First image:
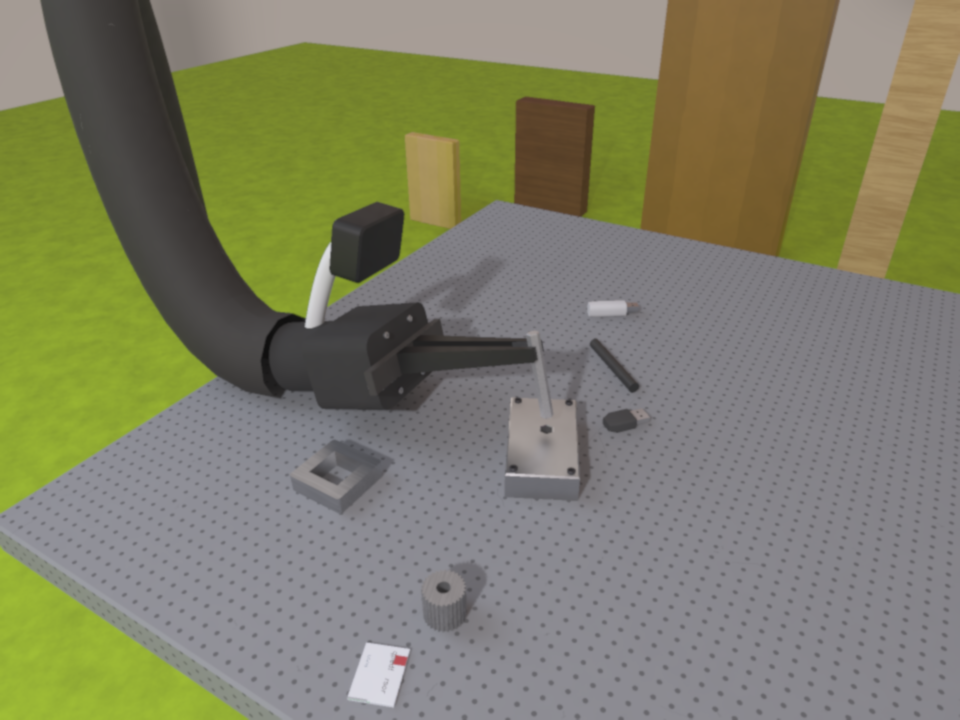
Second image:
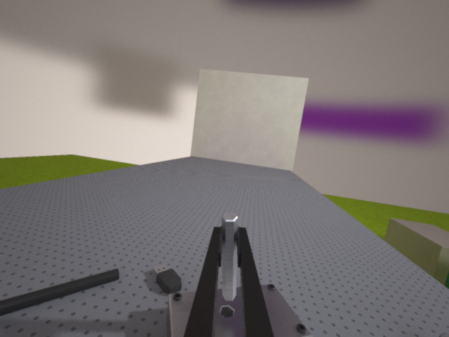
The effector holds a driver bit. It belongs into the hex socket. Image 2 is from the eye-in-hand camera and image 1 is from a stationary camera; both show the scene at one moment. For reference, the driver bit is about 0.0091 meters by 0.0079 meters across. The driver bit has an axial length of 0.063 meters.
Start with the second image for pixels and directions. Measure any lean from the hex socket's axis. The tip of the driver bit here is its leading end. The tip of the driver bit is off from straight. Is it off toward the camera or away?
away
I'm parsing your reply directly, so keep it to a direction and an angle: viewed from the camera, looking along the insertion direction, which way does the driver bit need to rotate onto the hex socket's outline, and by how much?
counterclockwise 18°
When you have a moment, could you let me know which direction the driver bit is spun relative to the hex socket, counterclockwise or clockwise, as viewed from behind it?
Clockwise
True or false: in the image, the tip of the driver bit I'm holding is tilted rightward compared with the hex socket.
True
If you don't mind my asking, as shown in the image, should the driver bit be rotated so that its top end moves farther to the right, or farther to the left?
Its top end should move 6° farther to the right.
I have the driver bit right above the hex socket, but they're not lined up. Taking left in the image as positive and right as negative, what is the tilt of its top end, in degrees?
6°
